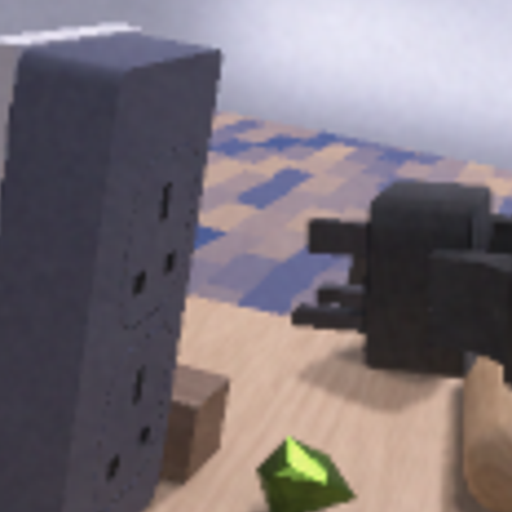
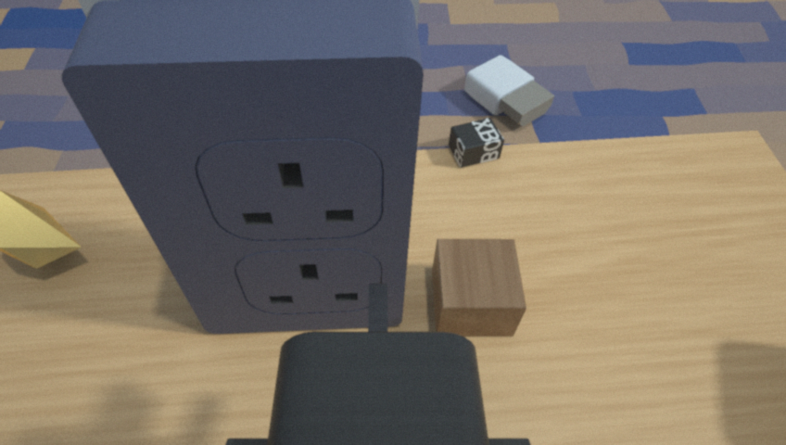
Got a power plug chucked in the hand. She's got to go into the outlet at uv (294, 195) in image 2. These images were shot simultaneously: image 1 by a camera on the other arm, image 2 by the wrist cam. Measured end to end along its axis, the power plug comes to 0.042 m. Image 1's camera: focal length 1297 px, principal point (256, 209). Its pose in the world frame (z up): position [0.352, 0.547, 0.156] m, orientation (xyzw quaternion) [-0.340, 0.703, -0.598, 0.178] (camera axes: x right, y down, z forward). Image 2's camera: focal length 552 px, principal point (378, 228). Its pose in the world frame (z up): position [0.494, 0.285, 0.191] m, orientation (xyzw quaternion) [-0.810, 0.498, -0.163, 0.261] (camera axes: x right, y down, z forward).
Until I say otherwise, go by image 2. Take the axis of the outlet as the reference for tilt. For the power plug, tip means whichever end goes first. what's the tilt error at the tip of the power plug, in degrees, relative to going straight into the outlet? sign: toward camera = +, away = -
-8°
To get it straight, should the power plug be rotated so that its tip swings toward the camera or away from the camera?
Toward the camera
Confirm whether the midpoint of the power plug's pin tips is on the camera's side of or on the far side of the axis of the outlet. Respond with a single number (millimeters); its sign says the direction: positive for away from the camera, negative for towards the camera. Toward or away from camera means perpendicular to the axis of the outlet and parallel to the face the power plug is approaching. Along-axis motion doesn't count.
4
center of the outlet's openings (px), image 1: (160, 233)
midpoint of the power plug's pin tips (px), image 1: (308, 265)
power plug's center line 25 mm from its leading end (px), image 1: (409, 273)
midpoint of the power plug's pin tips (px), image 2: (378, 312)
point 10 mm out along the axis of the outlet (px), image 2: (292, 226)
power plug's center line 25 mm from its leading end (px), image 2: (378, 415)
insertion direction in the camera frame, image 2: [-0.05, -0.81, 0.59]
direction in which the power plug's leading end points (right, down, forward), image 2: [0.00, -0.72, 0.70]
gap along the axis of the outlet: 32 mm
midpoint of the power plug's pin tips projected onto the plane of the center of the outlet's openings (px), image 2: (372, 204)
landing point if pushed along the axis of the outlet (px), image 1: (184, 237)
